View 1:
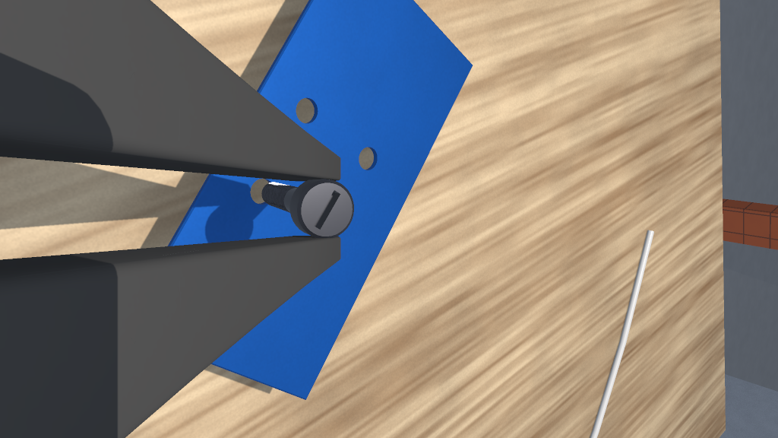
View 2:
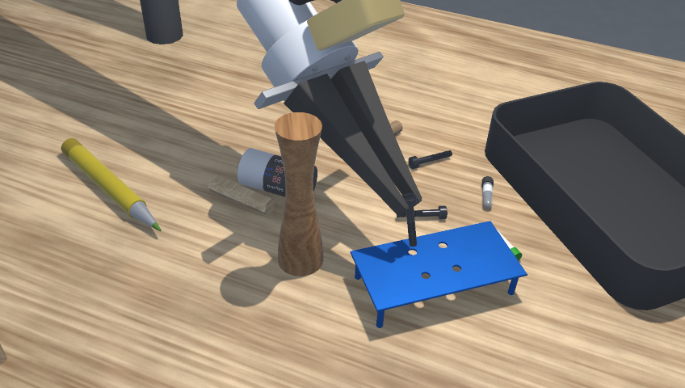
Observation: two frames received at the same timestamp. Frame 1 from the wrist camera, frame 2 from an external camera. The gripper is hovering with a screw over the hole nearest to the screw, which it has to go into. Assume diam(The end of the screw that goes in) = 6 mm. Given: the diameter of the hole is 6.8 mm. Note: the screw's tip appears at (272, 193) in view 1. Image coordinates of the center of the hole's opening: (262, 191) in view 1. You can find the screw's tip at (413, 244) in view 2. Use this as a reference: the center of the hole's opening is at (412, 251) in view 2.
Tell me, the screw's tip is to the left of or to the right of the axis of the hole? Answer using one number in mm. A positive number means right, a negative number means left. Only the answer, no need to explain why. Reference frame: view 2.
-0.4
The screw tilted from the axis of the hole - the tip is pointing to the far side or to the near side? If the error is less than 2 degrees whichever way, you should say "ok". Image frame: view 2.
Near side
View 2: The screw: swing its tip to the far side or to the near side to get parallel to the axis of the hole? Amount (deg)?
Far side, 10 degrees
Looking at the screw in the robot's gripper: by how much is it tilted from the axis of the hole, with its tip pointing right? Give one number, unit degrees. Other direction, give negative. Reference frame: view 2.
11
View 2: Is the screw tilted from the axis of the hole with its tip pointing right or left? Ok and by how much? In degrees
Right, 11 degrees
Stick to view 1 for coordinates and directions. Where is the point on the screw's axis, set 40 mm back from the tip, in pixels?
(324, 208)
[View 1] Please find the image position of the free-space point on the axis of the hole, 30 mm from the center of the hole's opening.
(325, 207)
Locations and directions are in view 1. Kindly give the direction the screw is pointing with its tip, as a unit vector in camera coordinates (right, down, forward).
[-0.41, -0.10, 0.91]
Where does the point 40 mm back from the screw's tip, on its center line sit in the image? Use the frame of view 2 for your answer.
(408, 198)
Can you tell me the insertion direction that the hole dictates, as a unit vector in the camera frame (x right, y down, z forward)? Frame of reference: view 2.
[-0.03, 0.74, 0.67]
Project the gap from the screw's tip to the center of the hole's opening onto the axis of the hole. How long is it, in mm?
6.8 mm
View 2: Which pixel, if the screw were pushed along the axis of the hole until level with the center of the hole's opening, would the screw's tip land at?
(412, 251)
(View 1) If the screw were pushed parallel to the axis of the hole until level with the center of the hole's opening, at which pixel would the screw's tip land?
(260, 190)
